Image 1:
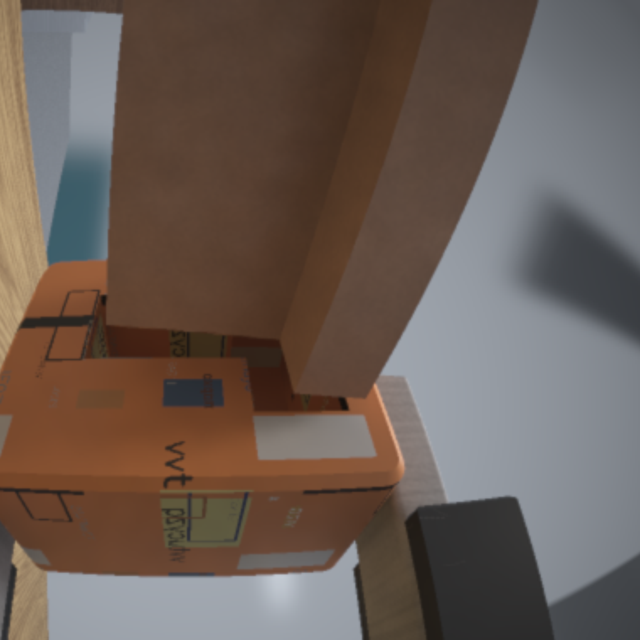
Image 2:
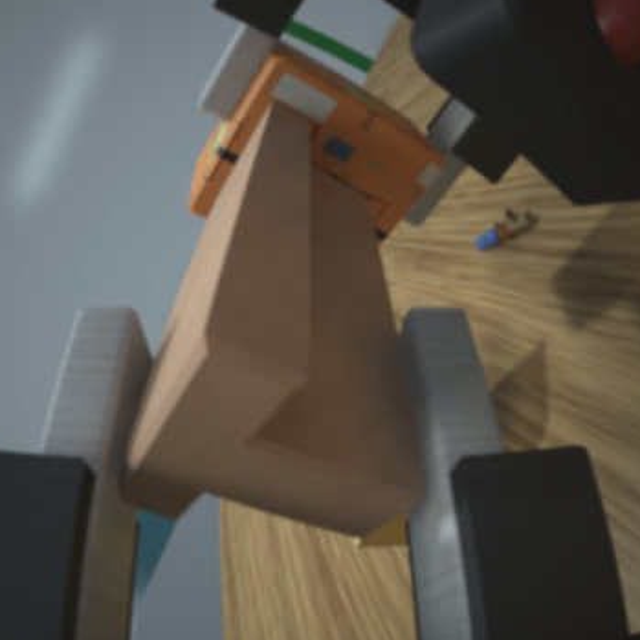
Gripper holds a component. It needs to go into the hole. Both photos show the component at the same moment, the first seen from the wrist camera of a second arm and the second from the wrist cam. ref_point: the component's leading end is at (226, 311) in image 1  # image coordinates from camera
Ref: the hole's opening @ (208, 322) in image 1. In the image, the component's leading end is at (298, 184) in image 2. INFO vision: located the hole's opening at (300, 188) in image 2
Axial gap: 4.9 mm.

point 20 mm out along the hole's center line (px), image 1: (212, 227)
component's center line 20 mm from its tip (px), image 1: (249, 208)
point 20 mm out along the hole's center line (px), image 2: (306, 218)
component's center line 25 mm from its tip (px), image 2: (296, 218)
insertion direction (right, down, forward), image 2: [-0.05, -0.70, 0.71]
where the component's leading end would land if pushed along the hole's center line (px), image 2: (297, 177)
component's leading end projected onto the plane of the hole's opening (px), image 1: (224, 332)
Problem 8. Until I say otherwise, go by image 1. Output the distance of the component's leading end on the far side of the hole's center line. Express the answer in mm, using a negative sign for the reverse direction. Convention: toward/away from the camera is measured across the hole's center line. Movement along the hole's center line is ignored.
-2.6
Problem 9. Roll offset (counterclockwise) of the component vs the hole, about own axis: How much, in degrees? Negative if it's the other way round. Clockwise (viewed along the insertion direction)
+1
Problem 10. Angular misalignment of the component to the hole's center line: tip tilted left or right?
left
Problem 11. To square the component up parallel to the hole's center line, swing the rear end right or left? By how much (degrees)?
left, 7°
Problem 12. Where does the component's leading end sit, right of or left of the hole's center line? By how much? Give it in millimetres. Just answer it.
right, 3.2 mm
